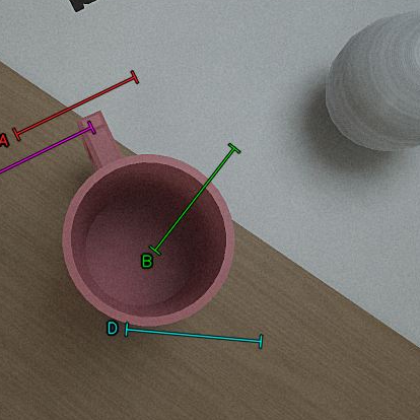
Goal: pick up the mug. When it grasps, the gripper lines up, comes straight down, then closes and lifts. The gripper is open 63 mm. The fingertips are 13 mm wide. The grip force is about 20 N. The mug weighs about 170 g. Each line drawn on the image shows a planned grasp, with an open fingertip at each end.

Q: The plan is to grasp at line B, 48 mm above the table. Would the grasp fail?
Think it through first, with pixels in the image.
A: Open fingertips: (155, 250) and (234, 148)
Way in: clear.
The fingers overlap it by 30 mm from their tips.
Width at the pads: 5 mm
Once gripped, the pads press on it head-on.
Weight: about 170 g
Center of mass: (138, 234), 32 mm horizontally from the middle of where it's gripped
The pads can hold that.
Answer: No
